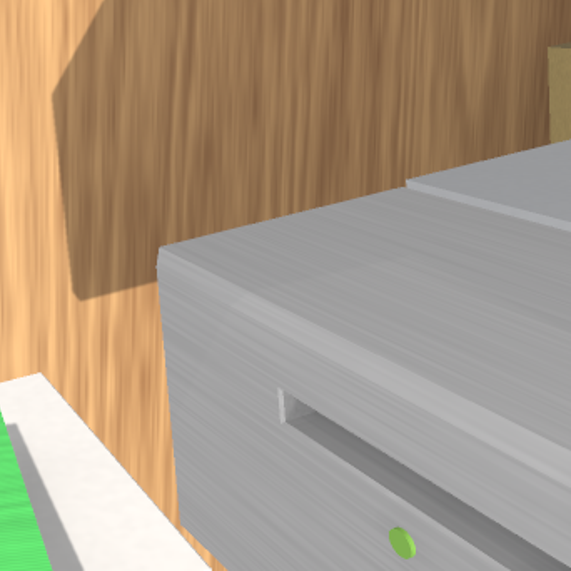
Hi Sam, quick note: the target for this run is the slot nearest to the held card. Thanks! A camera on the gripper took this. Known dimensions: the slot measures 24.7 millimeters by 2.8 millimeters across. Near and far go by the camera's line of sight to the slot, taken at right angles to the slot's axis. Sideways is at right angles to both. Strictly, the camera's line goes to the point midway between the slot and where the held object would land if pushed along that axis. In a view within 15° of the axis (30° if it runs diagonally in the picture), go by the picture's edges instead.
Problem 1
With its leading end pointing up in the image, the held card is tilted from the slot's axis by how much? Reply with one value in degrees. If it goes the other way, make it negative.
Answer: -2
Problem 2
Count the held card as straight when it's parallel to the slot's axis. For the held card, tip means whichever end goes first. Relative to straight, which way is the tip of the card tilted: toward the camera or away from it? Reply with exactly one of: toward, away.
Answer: toward
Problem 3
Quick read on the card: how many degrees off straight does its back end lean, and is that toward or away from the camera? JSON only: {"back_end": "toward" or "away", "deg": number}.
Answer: {"back_end": "away", "deg": 4}
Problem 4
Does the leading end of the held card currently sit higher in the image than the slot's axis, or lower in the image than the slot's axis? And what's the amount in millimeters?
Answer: Higher, 6.5 mm
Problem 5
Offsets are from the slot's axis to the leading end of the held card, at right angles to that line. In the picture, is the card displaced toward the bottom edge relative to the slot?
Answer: No
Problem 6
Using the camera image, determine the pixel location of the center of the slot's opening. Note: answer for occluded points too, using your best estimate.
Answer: [401, 484]
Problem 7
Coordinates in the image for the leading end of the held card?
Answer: [113, 465]
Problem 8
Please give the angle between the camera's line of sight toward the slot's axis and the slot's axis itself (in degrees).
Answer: 54°
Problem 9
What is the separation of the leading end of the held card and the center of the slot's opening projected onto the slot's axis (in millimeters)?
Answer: 21.3 mm
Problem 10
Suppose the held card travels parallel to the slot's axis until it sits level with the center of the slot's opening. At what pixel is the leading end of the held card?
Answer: [380, 380]
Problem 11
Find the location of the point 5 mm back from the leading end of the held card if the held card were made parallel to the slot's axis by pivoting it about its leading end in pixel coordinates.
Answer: [42, 488]
